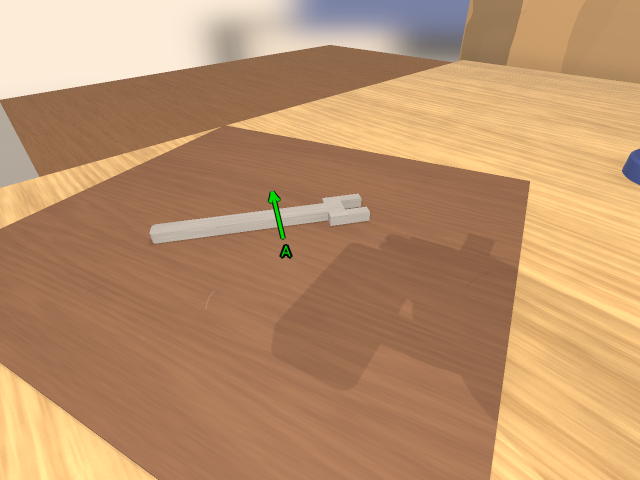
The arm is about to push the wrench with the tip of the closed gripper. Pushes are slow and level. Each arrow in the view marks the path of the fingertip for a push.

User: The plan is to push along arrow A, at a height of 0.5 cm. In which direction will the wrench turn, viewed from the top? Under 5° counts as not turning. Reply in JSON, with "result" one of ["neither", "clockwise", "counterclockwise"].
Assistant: {"result": "counterclockwise"}
